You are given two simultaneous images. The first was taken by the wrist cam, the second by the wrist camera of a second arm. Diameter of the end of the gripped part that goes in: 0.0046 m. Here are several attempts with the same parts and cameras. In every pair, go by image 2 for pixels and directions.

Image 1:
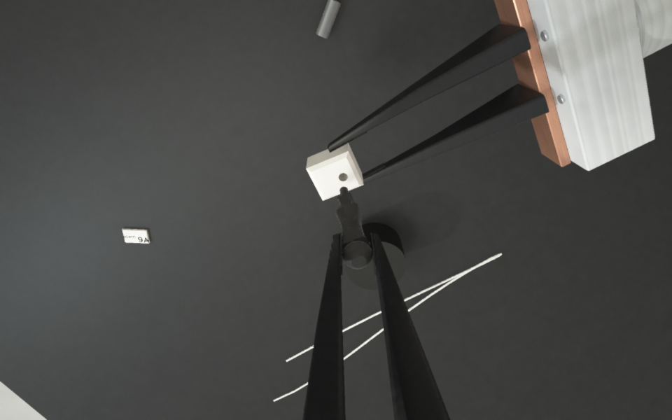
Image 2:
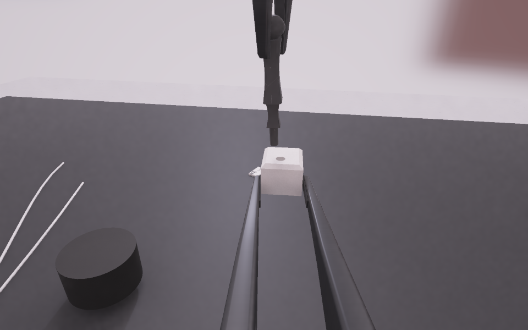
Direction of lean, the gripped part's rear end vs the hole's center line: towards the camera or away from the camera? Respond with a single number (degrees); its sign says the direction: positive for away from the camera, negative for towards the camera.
-3.6
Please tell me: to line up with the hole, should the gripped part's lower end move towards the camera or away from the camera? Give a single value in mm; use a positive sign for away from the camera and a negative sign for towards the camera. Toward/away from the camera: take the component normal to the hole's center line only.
-1.6
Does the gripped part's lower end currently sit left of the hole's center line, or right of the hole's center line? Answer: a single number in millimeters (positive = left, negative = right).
+3.6
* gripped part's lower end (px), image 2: (274, 144)
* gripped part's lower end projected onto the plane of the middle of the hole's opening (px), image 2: (273, 157)
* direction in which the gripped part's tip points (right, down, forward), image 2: [0.04, 0.86, 0.51]
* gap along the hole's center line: 7.7 mm

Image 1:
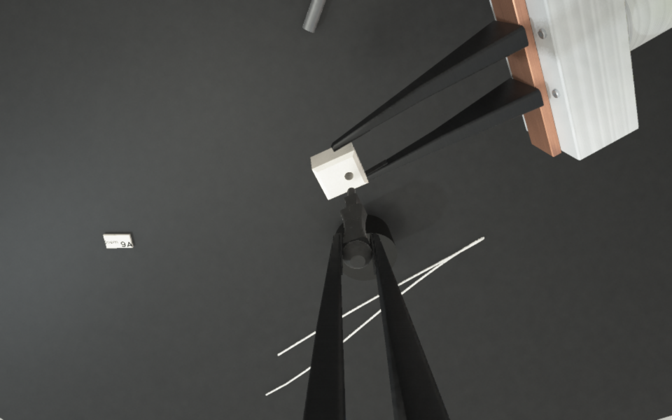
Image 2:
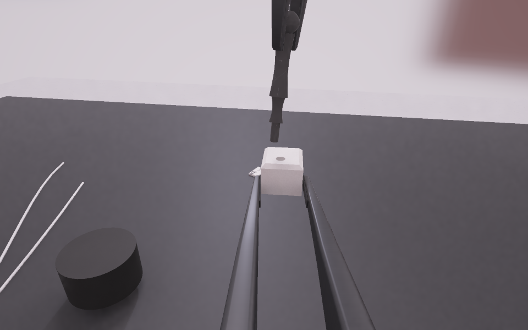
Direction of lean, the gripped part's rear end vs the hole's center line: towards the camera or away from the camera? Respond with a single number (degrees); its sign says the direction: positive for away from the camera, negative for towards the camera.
+4.3
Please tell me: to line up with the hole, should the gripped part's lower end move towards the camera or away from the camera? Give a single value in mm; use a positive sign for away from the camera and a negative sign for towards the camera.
-1.7
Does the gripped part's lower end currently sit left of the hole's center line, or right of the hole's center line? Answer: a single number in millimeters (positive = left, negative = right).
+3.8
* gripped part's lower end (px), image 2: (274, 141)
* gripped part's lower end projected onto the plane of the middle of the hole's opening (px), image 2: (273, 157)
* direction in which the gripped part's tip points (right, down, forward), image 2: [-0.08, 0.92, 0.39]
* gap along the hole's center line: 9.5 mm

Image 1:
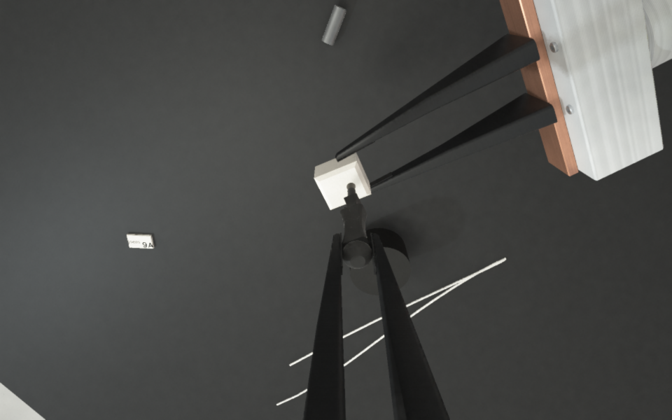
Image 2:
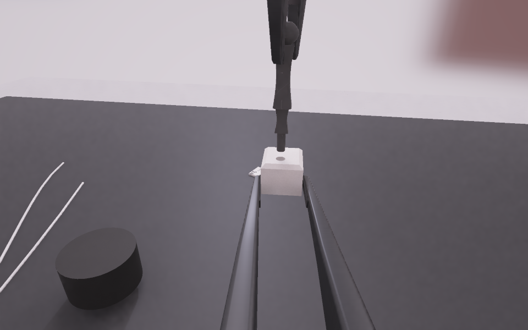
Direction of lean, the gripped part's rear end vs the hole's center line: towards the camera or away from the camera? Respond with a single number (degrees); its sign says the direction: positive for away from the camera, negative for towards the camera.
0.0
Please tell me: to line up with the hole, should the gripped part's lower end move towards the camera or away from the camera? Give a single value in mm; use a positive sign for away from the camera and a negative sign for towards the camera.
0.0
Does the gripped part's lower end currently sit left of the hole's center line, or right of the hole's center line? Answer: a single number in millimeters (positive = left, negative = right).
0.0
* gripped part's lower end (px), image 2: (280, 150)
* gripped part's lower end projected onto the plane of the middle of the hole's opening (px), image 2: (280, 158)
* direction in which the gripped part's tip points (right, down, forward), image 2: [-0.01, 0.89, 0.46]
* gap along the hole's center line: 5.0 mm

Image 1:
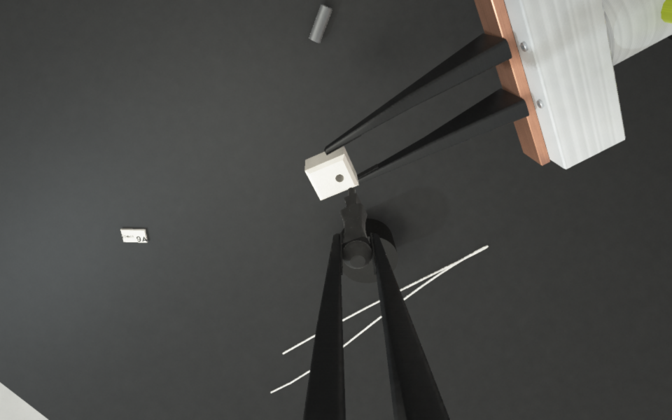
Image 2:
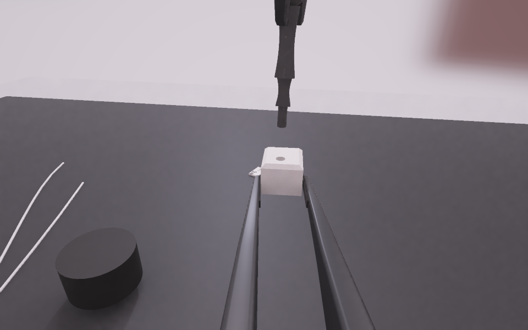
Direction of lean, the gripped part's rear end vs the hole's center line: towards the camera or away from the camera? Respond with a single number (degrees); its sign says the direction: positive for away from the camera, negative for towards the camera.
+1.4
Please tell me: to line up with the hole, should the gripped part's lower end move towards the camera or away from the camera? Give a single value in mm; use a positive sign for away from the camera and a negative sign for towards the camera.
+6.0
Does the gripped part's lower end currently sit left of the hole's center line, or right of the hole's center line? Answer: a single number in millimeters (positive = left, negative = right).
0.0
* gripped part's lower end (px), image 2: (281, 126)
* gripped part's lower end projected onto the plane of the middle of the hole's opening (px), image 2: (280, 163)
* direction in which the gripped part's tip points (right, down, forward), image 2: [-0.04, 0.90, 0.44]
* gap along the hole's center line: 20.8 mm

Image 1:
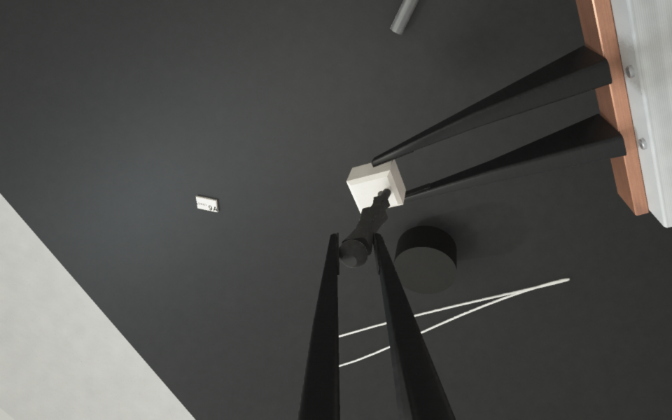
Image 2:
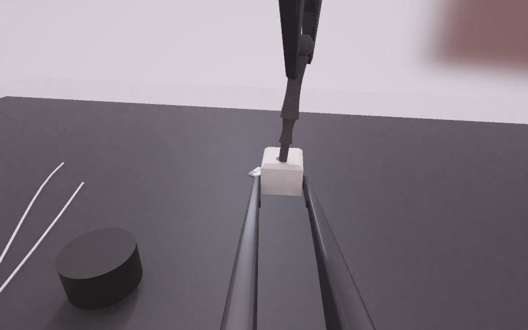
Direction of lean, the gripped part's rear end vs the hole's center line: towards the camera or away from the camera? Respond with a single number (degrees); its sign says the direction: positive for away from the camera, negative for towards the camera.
+4.6
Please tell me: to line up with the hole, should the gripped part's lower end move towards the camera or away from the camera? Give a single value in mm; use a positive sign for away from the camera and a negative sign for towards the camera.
+3.3
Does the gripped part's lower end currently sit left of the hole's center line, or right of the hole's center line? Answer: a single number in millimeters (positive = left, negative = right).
-1.2
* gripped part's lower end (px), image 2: (282, 160)
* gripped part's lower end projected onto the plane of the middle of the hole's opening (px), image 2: (282, 161)
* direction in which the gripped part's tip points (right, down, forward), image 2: [-0.11, 0.91, 0.39]
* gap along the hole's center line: 0.4 mm
